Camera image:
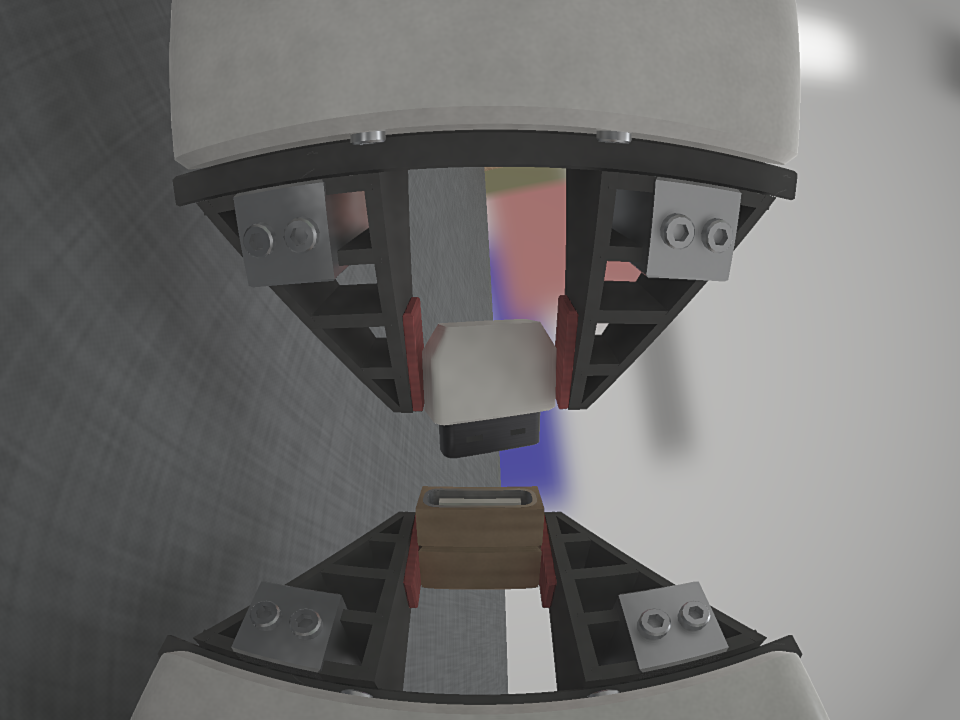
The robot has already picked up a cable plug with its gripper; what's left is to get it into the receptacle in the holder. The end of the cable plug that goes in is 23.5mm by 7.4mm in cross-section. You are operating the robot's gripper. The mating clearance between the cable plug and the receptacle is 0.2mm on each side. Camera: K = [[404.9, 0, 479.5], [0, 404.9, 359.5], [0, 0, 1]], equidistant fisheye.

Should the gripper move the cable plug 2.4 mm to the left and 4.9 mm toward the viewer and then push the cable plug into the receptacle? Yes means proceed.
No. Swing the cable plug's back end 4 degrees away from the viewer, pivoting on its leading end. Turn it 20 degrees clockwise, as seen from its back end. Then make that move, and guide it straight in.
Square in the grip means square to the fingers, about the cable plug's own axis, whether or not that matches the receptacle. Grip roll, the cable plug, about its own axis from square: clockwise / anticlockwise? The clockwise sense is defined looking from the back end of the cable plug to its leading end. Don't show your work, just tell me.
anticlockwise
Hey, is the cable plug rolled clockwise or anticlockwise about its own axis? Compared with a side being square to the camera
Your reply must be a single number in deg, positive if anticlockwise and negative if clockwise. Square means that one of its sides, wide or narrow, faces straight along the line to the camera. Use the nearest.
22
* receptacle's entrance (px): [479, 497]
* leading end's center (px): [490, 446]
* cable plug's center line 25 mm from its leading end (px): [489, 338]
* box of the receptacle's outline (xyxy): [425, 489, 534, 504]
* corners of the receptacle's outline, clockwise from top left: [429, 489], [530, 489], [534, 504], [425, 504]
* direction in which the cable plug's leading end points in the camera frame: [0.02, 0.98, 0.20]
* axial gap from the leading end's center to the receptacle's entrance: 11.0 mm
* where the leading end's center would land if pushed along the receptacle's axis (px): [490, 488]
